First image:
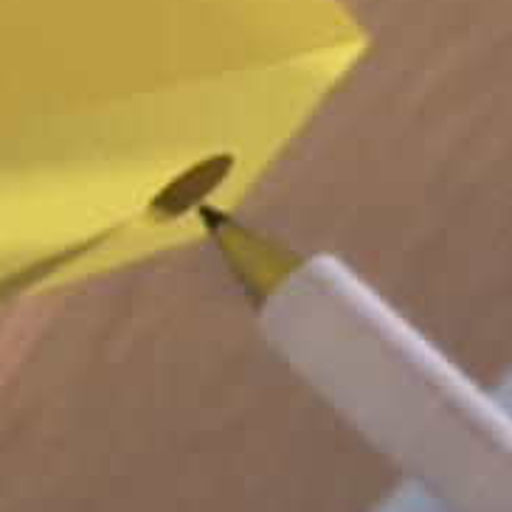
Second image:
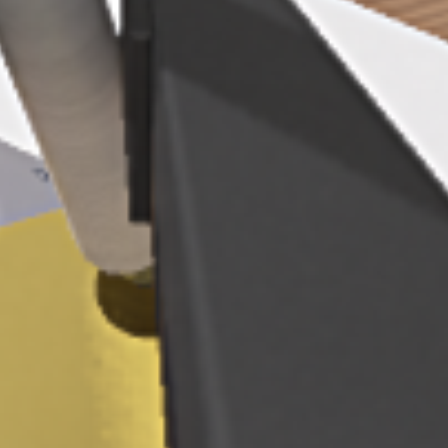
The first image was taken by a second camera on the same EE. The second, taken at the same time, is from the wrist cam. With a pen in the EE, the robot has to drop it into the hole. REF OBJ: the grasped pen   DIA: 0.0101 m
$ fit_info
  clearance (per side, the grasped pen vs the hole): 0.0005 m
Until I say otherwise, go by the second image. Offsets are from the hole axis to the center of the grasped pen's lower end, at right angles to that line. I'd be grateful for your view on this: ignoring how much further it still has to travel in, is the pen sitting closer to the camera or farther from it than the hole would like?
closer
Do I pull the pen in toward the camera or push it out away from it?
Push it out away from the camera, 0.9 mm.
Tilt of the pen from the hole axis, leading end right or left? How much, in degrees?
right, 10°
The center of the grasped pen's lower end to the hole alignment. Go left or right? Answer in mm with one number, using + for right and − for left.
0.3
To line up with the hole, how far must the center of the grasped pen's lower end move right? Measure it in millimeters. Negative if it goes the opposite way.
0.3
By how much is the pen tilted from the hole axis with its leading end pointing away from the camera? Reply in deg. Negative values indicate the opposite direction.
6
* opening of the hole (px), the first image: [187, 190]
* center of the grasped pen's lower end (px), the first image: [200, 207]
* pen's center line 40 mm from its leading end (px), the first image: [488, 475]
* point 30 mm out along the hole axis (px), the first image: [373, 425]
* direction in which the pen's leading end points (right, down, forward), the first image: [-0.73, -0.62, 0.29]
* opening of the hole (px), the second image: [148, 289]
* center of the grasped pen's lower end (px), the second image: [146, 284]
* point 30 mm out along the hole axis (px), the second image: [156, 124]
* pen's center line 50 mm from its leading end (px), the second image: [58, 37]
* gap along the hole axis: 2.5 mm
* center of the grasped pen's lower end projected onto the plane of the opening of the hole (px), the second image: [145, 297]
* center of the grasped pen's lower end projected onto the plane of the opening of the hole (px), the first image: [185, 188]
